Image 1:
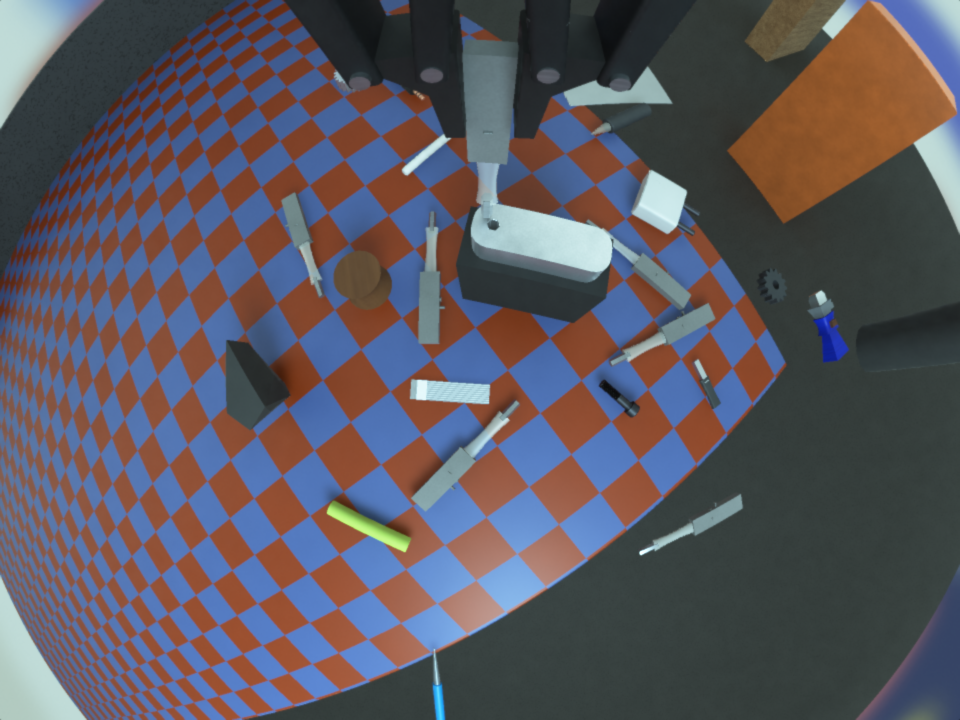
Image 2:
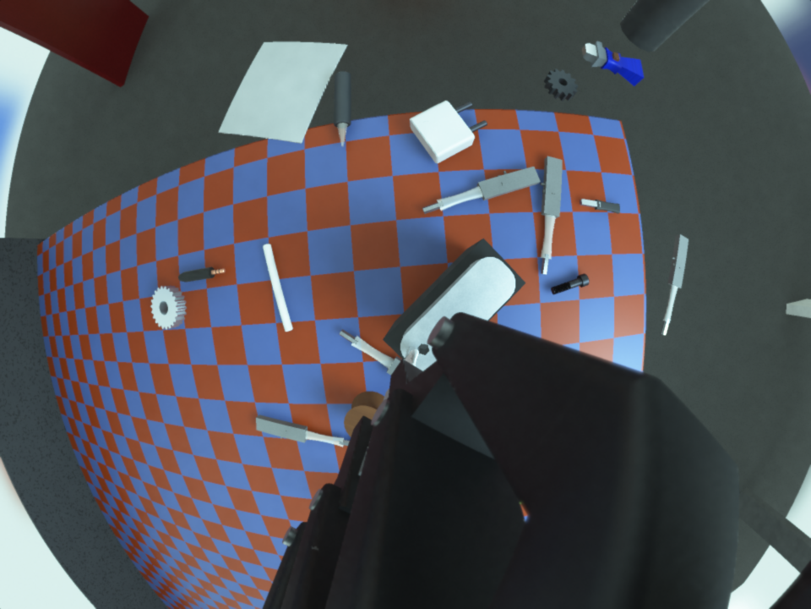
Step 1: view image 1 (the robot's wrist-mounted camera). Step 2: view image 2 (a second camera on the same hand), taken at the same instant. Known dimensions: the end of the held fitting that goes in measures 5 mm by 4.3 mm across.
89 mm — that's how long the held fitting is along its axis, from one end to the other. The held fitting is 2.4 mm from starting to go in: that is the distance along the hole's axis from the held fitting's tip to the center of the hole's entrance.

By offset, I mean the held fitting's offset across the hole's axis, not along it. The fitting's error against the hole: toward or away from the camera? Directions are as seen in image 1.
Away
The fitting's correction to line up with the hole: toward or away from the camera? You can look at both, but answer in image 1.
Toward
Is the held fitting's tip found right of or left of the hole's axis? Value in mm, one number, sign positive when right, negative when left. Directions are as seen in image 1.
-3.2
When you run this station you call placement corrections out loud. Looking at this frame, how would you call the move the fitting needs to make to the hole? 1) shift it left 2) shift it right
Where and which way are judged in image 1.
2
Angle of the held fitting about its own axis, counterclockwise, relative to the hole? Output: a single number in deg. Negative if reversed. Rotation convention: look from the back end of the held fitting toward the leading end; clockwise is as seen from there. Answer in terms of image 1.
7.2
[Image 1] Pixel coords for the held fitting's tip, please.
(486, 213)
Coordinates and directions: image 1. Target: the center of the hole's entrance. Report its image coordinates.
(493, 224)
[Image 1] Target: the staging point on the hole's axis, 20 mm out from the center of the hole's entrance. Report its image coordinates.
(494, 202)
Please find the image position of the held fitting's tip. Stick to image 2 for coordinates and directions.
(412, 351)
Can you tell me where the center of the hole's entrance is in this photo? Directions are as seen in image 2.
(423, 349)
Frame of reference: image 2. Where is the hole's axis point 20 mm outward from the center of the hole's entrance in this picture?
(423, 361)
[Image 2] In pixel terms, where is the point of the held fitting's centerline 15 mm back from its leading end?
(410, 359)
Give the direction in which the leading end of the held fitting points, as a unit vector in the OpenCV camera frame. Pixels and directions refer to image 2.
[0.06, -0.09, 0.99]
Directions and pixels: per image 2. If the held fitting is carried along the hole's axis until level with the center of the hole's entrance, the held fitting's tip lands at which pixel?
(412, 349)
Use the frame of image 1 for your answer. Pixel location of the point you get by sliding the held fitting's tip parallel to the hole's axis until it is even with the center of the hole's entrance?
(486, 216)
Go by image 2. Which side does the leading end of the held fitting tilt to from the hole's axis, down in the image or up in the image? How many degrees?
0.0°
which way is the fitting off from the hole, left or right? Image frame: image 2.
left
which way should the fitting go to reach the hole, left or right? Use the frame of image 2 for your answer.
right
